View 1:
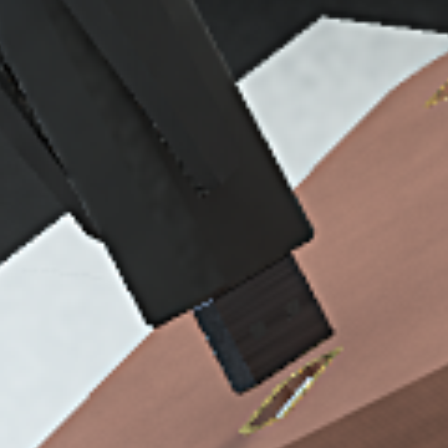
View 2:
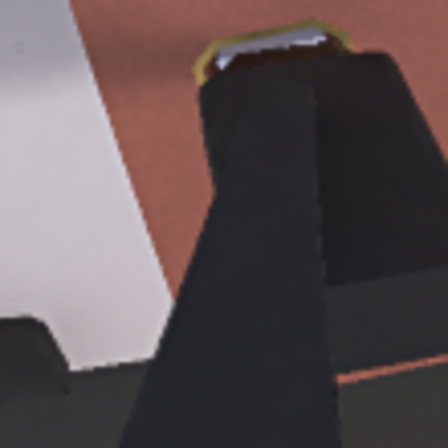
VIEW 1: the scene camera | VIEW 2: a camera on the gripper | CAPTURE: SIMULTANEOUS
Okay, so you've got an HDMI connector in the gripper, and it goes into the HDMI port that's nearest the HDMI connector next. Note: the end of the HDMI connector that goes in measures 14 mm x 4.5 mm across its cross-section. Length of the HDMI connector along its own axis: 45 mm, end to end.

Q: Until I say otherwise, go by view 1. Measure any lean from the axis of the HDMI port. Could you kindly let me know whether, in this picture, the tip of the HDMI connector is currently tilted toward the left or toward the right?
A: The tip is tilted toward the left.

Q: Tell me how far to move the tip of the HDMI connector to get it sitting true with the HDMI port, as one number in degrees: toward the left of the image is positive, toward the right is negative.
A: -4°

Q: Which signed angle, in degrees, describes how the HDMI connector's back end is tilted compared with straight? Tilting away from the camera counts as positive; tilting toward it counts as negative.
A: +6°

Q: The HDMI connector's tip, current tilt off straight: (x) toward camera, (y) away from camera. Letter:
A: x

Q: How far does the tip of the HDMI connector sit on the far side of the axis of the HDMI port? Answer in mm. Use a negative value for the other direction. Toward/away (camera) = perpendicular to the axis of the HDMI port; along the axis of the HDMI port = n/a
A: +1.2

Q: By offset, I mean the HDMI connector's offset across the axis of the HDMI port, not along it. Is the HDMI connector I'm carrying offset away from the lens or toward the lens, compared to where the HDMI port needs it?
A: It's offset away from the lens.

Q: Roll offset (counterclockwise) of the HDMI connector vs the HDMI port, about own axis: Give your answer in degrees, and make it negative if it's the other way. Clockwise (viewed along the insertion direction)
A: -9

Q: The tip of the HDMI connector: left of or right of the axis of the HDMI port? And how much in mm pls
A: 0.7 mm right

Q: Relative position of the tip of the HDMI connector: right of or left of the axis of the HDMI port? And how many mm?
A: 0.7 mm right
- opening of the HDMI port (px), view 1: (287, 394)
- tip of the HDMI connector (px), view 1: (280, 368)
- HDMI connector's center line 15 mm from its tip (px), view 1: (205, 226)
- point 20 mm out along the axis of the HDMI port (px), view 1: (175, 212)
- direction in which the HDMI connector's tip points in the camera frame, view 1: [0.48, 0.88, -0.06]
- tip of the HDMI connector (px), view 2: (286, 65)
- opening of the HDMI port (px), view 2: (272, 58)
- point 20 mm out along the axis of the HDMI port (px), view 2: (276, 161)
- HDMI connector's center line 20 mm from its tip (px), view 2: (320, 163)
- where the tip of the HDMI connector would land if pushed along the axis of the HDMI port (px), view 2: (285, 55)
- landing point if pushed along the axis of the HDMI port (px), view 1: (292, 388)

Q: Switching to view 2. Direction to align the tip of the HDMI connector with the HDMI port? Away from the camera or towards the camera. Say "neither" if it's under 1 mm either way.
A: neither
